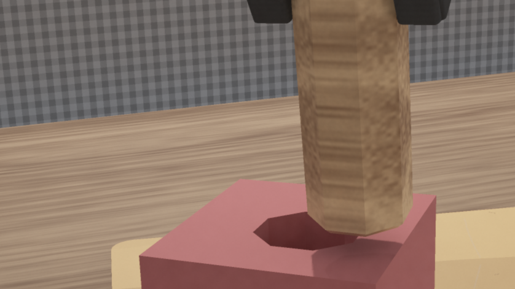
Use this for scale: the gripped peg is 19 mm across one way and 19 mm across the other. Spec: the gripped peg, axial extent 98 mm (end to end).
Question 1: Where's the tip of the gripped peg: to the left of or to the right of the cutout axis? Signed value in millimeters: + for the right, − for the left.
10.4

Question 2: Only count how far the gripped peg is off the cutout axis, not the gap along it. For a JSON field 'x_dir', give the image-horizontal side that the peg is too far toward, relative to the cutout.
right

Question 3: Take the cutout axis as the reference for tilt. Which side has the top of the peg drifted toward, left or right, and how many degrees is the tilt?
Left, 3°

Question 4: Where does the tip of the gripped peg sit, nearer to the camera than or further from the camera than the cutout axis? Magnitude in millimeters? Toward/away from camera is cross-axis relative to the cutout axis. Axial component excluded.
nearer, 6.7 mm

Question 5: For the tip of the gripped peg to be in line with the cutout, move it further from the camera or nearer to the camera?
further

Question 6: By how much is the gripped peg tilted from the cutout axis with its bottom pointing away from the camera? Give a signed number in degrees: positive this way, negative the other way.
8

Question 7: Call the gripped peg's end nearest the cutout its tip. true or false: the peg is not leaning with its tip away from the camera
false
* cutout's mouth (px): [308, 230]
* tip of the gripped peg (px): [360, 214]
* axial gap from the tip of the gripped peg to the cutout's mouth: 5.5 mm
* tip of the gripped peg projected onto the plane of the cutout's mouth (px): [360, 241]
